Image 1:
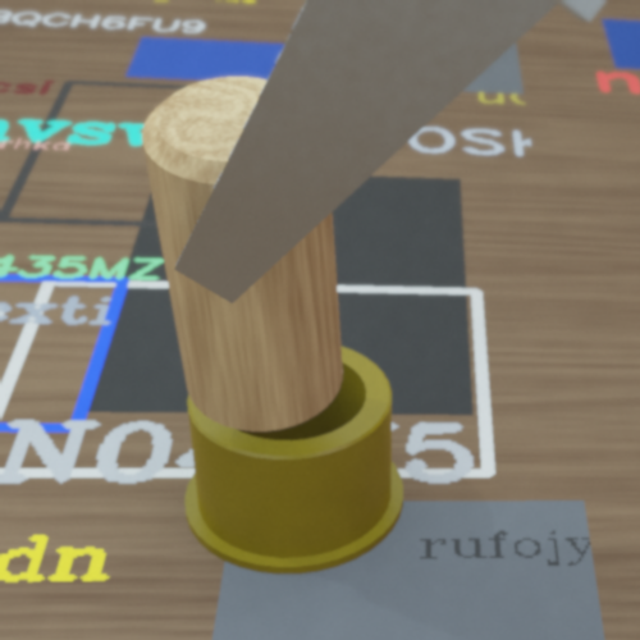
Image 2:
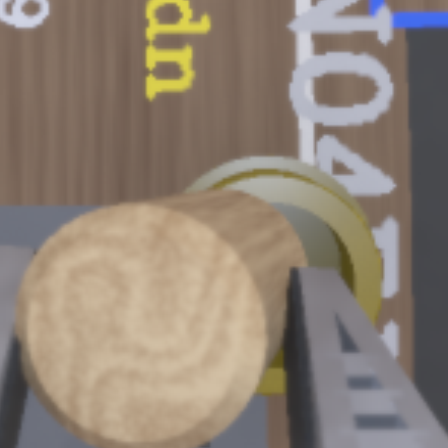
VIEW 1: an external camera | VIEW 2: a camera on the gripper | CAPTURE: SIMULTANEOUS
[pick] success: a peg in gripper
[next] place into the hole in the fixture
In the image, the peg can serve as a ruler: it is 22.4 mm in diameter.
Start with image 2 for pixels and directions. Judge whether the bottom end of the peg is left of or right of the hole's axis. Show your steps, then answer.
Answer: Tip at x=223, y=273, hole at x=271, y=286
Gap along the axis ≈ 6.5 mm
Pushed straight in, it lands at x=223, y=267
Its miss has a component of 47.8 px left
Scale that way ≈ 7.35 px/mm
Offset = 47.8 / 7.35 = 6.5 mm
Final answer: left

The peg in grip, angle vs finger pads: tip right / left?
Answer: right

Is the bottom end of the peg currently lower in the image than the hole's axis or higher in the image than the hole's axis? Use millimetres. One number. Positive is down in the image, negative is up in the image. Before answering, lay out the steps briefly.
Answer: Tip at x=223, y=273, hole at x=271, y=286
Gap along the axis ≈ 6.5 mm
Pushed straight in, it lands at x=223, y=267
Its miss has a component of 19.4 px up in the image
Scale that way ≈ 7.25 px/mm
Offset = 19.4 / 7.25 = 2.7 mm
Final answer: -2.7

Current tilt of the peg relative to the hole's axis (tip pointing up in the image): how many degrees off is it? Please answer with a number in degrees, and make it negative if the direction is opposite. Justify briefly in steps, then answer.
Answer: Tip at x=223, y=273
30 mm back along its center line: x=174, y=307
If it were straight, that would be at x=219, y=314
The difference has a component of 5.9 px up in the image
At about 9.77 px/mm, that's 5.9 / 9.77 = 0.6 mm
Its tail end leans asin(0.6 / 30) = 1° that way, so its tip points down in the image
Final answer: -1

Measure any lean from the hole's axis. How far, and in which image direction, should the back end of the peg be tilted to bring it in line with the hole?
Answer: 9° to the right
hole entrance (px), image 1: x=291, y=394
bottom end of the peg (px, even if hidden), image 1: x=266, y=385
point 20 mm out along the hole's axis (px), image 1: x=285, y=285
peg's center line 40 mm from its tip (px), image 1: x=239, y=165
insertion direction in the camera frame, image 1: [-0.10, 0.81, 0.58]
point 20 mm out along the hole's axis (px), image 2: x=277, y=312
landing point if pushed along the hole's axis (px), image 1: x=269, y=419
